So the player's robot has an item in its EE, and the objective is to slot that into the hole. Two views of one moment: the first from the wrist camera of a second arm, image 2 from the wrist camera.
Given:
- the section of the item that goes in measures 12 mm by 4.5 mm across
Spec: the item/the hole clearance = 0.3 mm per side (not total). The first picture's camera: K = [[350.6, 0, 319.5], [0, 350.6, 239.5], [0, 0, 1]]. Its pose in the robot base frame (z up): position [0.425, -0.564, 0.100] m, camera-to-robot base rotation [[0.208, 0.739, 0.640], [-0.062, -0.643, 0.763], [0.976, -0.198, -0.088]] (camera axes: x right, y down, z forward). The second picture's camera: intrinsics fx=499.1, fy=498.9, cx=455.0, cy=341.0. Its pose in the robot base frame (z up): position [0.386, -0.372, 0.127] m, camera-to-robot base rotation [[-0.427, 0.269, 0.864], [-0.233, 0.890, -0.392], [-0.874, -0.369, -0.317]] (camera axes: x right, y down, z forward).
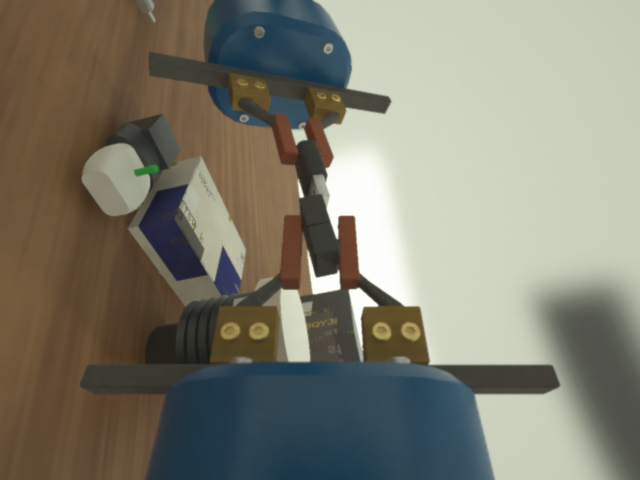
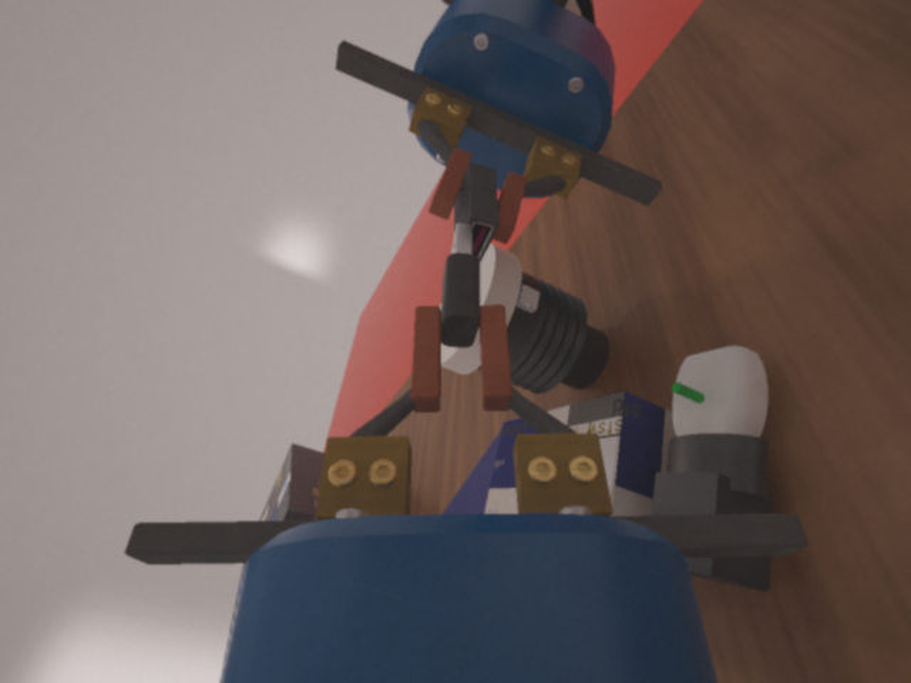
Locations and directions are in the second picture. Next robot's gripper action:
Turn the item 10° clockwise, as seen from its back end. Shift the item 4 mm to the right and 1 mm away from the viewer. Then push it straight in.
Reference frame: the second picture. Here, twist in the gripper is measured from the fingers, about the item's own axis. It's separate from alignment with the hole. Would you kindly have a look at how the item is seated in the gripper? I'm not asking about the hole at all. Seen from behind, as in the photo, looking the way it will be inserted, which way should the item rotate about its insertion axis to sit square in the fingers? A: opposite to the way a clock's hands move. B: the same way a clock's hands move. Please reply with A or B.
A
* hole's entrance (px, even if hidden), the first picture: [311, 210]
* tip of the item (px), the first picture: [322, 207]
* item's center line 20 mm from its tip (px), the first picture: [311, 172]
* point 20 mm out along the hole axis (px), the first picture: [300, 174]
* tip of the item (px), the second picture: [461, 238]
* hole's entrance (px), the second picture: [476, 241]
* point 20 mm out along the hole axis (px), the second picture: [477, 294]
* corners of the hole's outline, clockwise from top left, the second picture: [474, 223], [492, 227], [477, 257], [460, 254]
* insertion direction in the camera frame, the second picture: [0.00, -0.82, 0.57]
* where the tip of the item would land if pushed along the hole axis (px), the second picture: [461, 237]
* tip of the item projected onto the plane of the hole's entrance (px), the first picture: [322, 208]
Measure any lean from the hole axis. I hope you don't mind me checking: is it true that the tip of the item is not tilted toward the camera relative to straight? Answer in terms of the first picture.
No
